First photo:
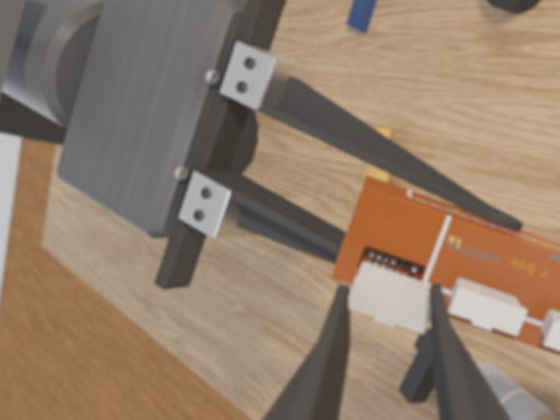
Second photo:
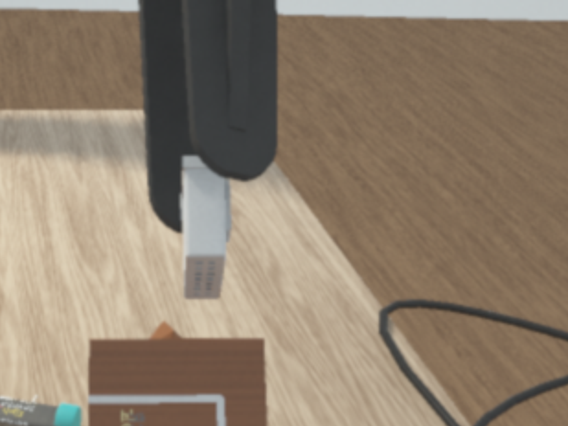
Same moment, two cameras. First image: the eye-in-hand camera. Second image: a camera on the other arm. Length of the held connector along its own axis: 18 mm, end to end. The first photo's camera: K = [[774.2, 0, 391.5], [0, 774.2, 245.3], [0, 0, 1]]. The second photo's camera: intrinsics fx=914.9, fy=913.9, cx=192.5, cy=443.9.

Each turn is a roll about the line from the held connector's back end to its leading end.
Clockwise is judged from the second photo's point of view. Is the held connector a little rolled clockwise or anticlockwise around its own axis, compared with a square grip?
anticlockwise
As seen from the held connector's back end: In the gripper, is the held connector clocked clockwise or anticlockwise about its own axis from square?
clockwise
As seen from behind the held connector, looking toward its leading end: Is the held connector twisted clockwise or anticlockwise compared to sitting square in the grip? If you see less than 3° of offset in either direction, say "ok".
clockwise
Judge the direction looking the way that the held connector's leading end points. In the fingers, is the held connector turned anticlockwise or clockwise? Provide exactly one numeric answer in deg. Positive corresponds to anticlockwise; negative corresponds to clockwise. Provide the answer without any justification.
-21
